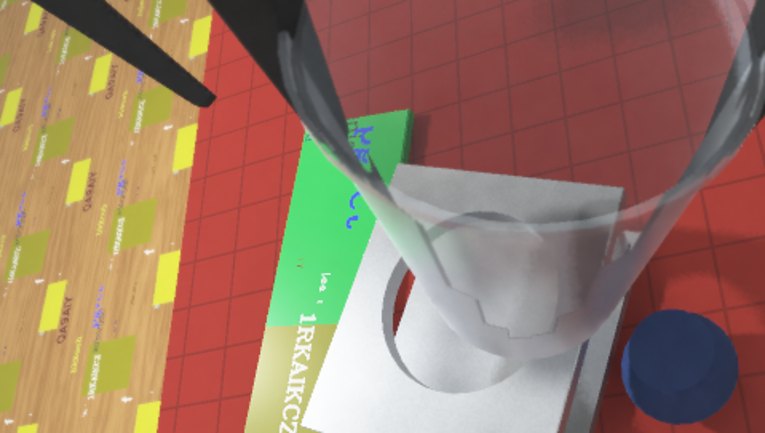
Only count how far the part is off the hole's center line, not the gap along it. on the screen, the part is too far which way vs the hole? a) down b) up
b
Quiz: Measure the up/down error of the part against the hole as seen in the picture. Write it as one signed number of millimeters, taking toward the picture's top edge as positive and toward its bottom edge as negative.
+3 mm
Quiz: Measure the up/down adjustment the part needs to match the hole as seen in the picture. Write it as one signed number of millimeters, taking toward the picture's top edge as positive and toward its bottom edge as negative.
-3 mm
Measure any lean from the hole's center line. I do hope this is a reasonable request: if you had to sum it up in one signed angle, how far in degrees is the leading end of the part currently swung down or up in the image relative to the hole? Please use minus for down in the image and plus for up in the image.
-5°
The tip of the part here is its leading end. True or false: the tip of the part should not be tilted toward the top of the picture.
False
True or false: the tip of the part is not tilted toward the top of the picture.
True
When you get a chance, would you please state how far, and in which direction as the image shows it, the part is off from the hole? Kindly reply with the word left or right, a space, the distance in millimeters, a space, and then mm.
right 23 mm
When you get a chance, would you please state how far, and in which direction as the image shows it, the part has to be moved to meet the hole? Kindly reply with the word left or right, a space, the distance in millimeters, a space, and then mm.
left 23 mm
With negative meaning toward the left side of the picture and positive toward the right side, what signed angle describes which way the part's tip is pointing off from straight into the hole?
-20°
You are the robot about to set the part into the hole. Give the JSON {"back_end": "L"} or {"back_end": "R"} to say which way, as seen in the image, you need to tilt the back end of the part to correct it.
{"back_end": "L"}
